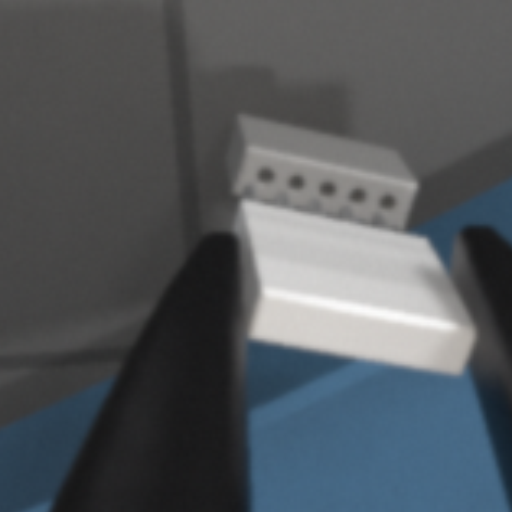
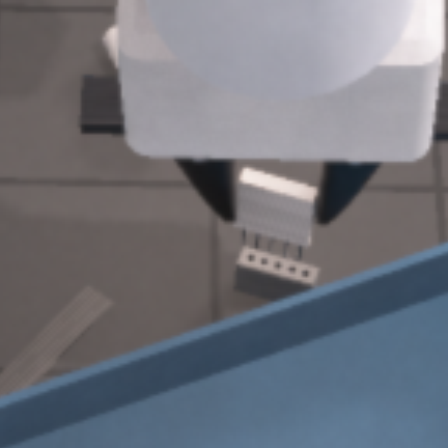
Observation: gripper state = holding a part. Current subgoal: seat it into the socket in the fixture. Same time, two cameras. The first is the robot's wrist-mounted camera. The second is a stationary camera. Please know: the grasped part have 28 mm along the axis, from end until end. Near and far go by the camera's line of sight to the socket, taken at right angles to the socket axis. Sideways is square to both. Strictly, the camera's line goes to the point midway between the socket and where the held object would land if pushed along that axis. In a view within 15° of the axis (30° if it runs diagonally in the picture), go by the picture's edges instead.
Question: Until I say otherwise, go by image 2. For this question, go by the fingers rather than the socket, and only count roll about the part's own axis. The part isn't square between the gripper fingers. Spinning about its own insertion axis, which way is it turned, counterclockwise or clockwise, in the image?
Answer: clockwise
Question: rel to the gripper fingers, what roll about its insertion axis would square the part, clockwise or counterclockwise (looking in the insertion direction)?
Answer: counterclockwise
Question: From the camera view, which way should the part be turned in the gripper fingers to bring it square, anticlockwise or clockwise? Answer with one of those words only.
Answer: anticlockwise
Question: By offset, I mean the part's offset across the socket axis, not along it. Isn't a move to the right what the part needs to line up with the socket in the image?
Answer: Yes
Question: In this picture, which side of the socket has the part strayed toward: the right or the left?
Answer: It has strayed toward the left.
